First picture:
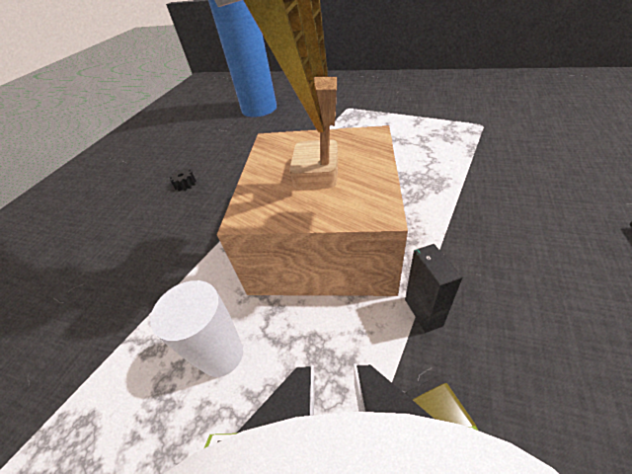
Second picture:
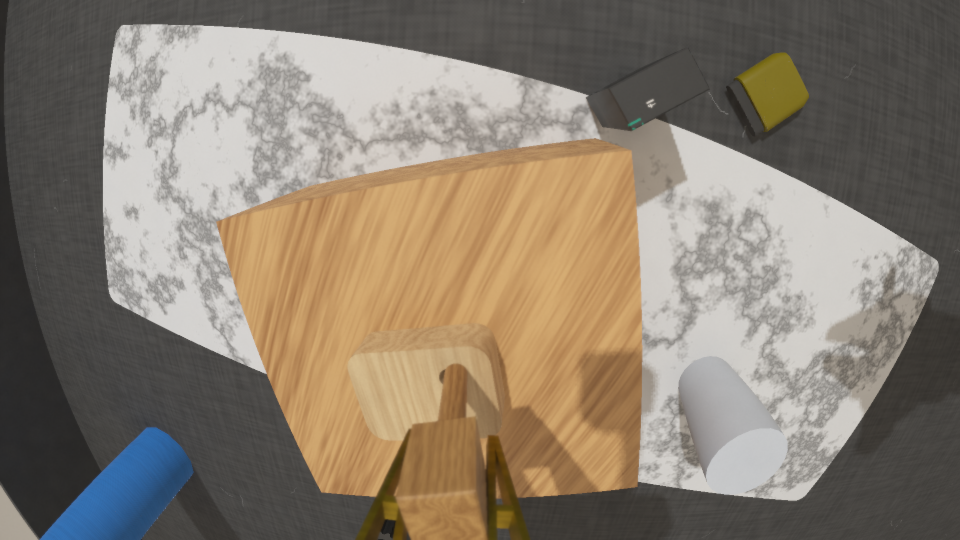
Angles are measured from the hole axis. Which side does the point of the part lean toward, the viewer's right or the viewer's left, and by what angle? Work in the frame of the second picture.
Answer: The viewer's left, 5.2°
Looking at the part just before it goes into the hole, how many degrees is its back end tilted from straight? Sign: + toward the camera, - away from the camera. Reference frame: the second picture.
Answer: +9.0°
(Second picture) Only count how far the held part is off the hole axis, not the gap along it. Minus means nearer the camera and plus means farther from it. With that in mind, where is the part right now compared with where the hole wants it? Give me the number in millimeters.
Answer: -4 mm
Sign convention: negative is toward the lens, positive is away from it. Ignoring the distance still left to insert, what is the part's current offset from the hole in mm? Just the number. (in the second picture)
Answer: -4
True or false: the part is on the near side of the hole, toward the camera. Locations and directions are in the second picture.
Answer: True
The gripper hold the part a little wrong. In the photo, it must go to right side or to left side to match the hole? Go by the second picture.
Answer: Left side
